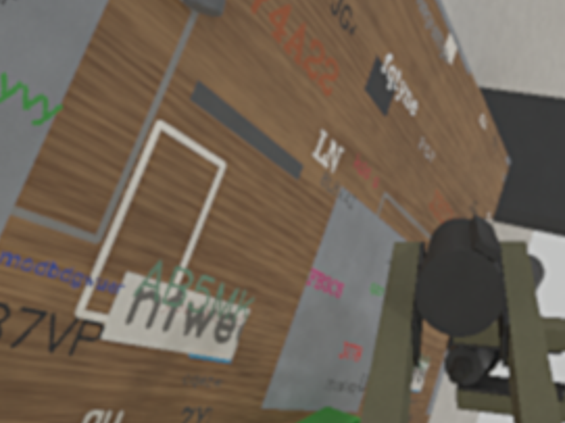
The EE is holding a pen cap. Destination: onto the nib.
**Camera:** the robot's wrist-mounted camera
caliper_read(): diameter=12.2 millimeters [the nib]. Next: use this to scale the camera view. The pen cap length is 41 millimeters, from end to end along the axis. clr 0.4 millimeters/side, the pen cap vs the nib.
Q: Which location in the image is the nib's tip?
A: [455, 378]

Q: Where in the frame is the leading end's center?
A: [460, 248]

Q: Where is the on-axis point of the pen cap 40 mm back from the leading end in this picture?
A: [460, 293]

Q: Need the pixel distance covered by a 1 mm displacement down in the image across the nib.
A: 3.6

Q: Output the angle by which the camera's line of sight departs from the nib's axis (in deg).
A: 29°

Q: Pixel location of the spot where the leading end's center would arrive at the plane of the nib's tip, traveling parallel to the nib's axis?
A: [464, 246]

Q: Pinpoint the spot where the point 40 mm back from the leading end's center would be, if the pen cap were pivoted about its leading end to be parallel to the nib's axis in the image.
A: [398, 294]

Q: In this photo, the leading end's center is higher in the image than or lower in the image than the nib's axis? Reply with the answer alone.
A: Higher

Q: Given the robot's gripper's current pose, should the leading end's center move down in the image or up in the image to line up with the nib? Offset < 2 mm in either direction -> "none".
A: Down

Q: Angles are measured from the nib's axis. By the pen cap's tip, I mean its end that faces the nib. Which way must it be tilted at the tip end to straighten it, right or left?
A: right

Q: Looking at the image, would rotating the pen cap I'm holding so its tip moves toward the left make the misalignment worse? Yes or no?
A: Yes
